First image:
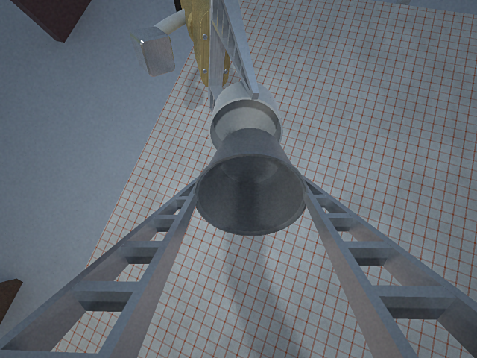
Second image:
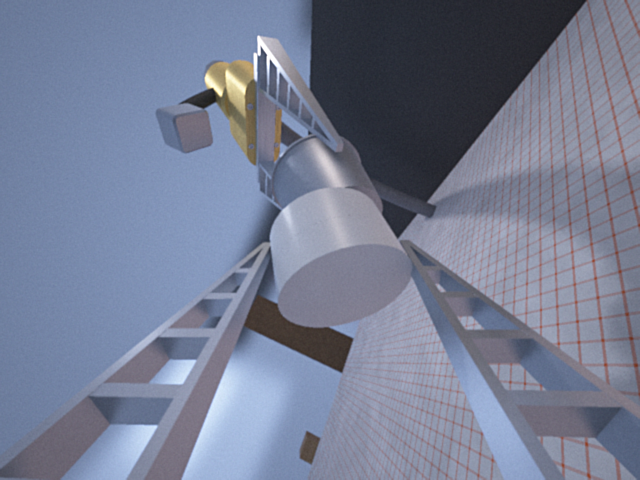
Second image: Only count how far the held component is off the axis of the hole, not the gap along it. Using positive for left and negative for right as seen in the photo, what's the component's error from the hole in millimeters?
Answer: -10 mm

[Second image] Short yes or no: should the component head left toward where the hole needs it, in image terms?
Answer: Yes

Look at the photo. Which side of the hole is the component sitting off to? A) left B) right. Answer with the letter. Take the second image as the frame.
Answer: B

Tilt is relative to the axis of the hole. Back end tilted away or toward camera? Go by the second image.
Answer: toward

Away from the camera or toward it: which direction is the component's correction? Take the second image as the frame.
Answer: Toward the camera.

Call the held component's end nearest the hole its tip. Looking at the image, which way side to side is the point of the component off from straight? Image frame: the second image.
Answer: Right

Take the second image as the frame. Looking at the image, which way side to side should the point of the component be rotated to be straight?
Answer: Left
